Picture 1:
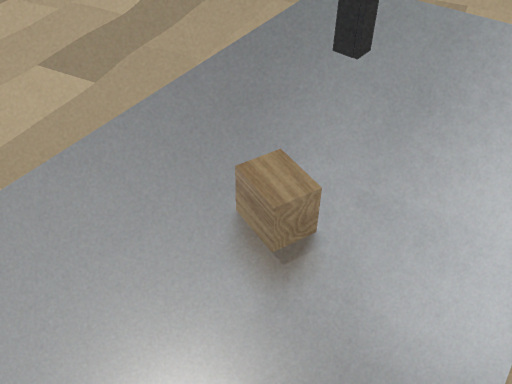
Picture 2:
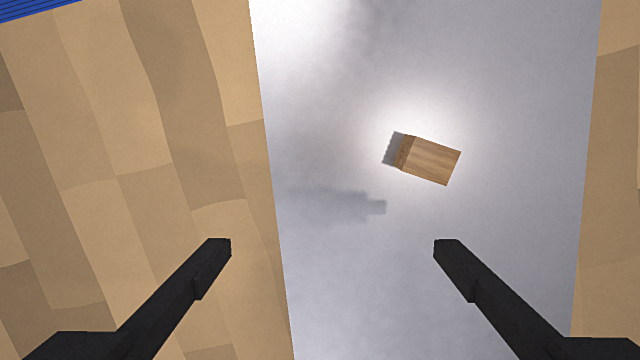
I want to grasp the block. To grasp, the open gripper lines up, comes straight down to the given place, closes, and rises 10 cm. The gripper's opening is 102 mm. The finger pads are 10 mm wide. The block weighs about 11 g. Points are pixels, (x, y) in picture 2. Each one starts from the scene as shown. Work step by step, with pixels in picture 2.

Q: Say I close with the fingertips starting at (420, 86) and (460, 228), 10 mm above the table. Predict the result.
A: Way in: clear.
The fingers overlap it by 15 mm from their tips.
They meet a corner or a slope.
That's too steep for friction to hold.
Answer: It slips out as the fingers close.

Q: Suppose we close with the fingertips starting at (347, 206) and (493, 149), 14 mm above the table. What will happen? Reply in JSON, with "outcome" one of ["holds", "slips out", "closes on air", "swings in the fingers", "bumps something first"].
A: Way in: clear.
The fingers overlap it by 12 mm from their tips.
They meet a corner or a slope.
That's too steep for friction to hold.
Answer: {"outcome": "slips out"}
